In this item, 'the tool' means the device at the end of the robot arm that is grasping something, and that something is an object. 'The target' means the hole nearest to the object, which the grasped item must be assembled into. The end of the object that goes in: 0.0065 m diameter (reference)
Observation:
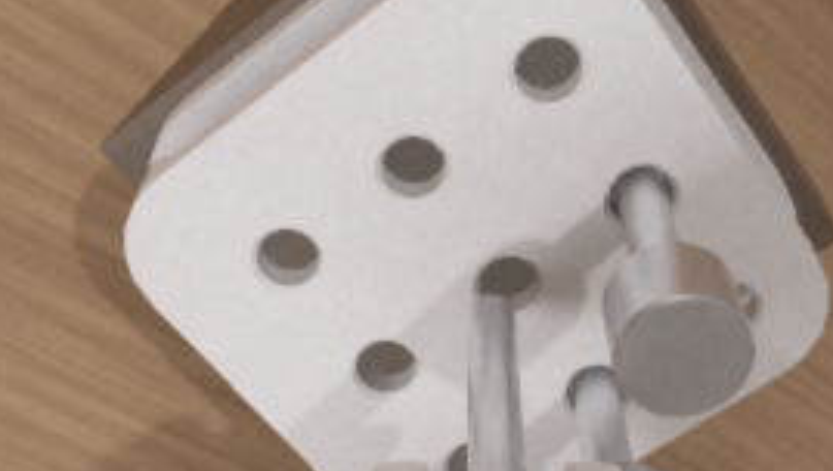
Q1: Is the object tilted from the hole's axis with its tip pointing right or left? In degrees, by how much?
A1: Right, 1°
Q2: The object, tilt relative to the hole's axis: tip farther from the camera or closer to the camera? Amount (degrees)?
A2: Closer, 1°
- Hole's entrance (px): (509, 287)
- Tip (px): (491, 315)
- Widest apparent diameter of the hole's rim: 63 px
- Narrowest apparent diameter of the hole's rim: 56 px
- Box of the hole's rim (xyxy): [478, 259, 540, 315]
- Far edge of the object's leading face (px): (492, 337)
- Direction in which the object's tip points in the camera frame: [0.01, -0.60, 0.80]
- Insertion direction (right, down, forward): [0.00, -0.59, 0.81]
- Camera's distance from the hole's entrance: 21.0 cm
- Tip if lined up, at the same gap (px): (512, 317)
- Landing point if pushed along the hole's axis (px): (489, 286)
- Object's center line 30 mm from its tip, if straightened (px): (499, 441)
